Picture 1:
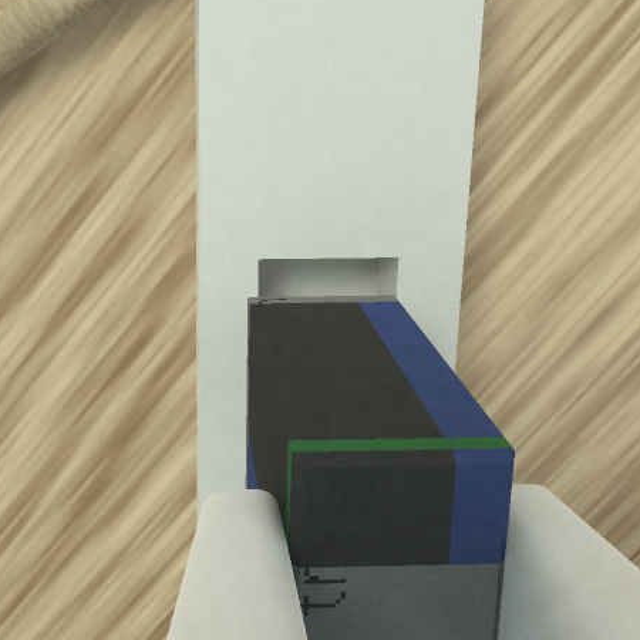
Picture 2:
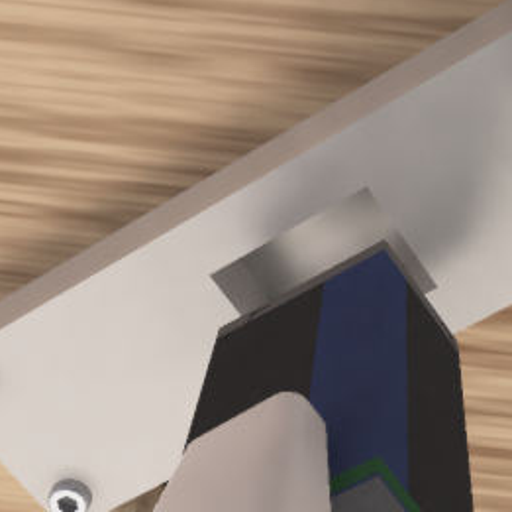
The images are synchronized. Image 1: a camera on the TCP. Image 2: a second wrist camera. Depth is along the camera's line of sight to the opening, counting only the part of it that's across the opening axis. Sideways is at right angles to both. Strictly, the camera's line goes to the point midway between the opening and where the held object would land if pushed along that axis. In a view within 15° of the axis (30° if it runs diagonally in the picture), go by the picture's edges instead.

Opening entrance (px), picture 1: x=325, y=351
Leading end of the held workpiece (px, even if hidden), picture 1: x=317, y=391
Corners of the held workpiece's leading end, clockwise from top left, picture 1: x=253, y=301, x=386, y=299, x=377, y=476, x=250, y=479
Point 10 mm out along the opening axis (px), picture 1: x=339, y=382
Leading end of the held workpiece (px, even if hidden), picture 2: x=338, y=331
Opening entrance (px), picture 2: x=323, y=281
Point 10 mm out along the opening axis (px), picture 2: x=318, y=324
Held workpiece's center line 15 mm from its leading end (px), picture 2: x=330, y=410
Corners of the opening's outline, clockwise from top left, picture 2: x=208, y=275, x=366, y=186, x=438, y=287, x=282, y=369
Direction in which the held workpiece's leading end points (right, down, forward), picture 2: [0.05, -0.34, 0.94]
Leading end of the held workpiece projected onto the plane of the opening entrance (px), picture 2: x=341, y=290
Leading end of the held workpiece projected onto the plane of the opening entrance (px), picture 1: x=305, y=361
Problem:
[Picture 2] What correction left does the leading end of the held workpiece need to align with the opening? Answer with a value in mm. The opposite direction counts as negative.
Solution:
2.7
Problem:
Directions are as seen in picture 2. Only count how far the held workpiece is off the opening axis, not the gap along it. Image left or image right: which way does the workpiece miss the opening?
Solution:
Image right
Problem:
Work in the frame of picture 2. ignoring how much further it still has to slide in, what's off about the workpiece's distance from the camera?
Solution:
it's too far
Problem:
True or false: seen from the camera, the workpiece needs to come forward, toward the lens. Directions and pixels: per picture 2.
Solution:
True
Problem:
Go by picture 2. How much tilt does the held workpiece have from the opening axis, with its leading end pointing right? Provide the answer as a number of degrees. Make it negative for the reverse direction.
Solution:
1
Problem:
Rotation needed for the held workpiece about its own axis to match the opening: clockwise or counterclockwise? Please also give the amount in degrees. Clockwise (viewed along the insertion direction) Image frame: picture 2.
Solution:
0°
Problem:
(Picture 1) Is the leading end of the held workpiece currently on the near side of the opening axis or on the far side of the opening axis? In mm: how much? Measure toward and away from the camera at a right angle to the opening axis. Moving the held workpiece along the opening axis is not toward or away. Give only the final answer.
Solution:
0.3 mm to the far side
